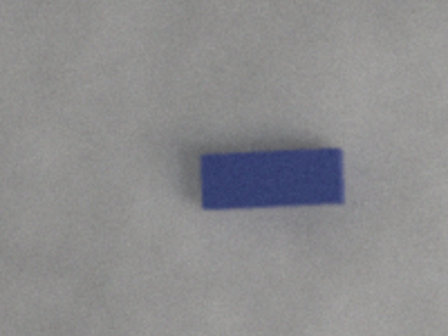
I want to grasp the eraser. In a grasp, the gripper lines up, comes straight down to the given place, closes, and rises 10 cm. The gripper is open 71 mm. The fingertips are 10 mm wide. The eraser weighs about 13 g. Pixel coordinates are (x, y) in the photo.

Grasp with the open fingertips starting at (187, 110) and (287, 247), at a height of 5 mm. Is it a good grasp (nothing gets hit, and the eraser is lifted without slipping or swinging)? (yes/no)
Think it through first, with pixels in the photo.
Way in: clear.
The fingers overlap it by 8 mm from their tips.
Width at the pads: 33 mm
Once gripped, the pads press on it about 10° from head-on.
Weight: about 13 g
Center of mass: (273, 179), 14 mm horizontally from the middle of where it's gripped
The pads can hold that.
Answer: yes
